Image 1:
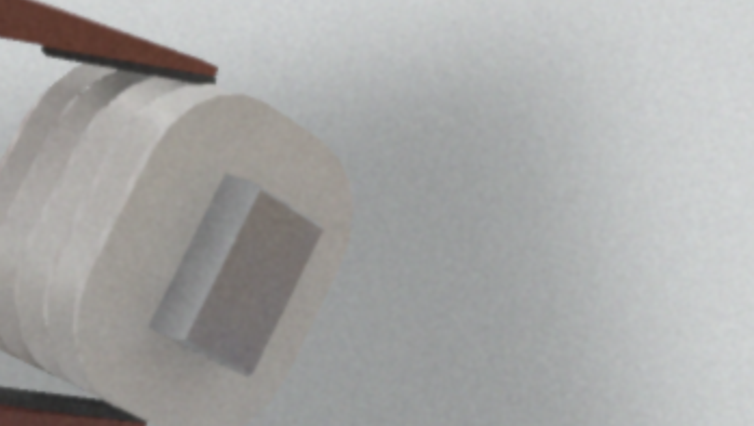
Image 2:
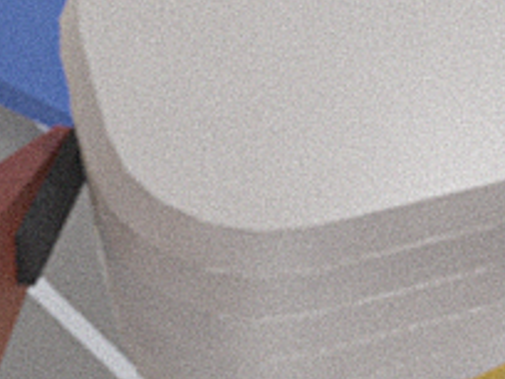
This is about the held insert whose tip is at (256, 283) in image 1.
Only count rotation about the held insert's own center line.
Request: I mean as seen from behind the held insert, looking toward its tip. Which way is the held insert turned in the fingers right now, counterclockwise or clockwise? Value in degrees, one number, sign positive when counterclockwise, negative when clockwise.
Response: 20
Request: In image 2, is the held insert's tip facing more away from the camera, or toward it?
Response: away
